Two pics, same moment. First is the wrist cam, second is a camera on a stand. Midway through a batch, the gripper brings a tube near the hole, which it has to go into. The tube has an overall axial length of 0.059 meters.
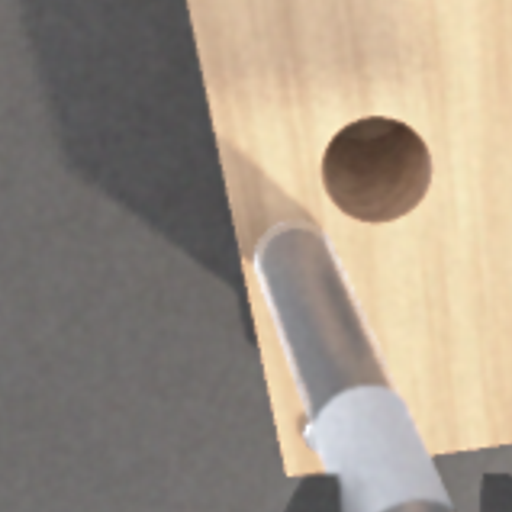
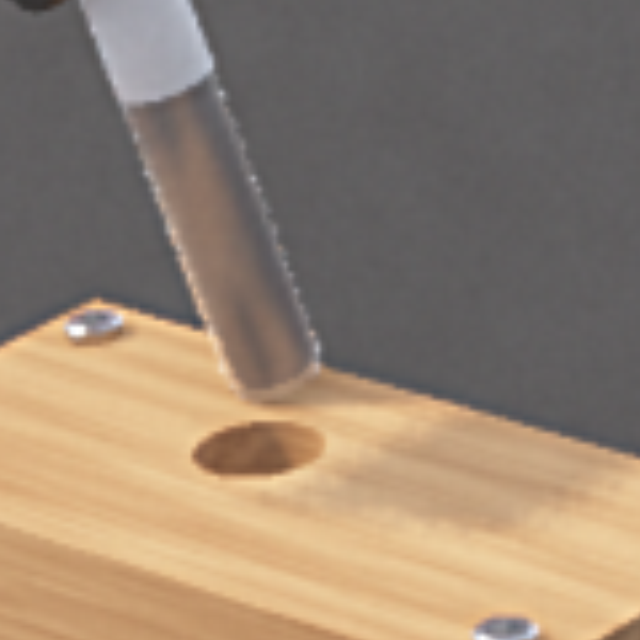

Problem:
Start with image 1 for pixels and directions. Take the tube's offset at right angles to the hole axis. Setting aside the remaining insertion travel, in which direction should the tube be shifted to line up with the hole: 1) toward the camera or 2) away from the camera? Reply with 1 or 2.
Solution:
1

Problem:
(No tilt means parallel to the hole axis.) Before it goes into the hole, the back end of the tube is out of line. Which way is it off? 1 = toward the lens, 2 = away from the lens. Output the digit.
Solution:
2

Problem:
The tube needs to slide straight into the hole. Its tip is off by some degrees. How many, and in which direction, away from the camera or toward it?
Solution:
8 degrees, toward the camera.

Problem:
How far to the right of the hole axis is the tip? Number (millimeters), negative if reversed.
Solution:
-9.4

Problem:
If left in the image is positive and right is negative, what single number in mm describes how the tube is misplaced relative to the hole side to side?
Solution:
+9.4 mm

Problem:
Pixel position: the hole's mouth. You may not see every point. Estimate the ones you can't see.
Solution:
(376, 170)

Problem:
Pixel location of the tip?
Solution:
(292, 252)

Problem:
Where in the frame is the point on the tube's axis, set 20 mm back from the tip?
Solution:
(336, 362)

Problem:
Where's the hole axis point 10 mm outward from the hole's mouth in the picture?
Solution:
(383, 207)

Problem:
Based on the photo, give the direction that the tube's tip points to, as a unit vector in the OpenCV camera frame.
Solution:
[-0.29, -0.61, 0.74]

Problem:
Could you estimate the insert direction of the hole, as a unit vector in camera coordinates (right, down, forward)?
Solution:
[-0.10, -0.52, 0.85]

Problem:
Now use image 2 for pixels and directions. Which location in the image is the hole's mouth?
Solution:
(259, 449)

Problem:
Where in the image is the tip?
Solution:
(278, 378)

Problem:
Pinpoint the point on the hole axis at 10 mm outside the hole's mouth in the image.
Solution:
(247, 340)

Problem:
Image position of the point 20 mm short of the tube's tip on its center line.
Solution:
(201, 176)

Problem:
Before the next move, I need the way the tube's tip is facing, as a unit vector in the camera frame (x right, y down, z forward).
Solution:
[0.32, 0.90, 0.29]

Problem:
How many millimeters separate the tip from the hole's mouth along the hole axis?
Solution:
1.1 mm

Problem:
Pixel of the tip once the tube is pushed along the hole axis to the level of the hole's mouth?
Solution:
(279, 389)

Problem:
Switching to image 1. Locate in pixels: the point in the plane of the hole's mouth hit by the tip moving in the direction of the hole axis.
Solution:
(292, 248)
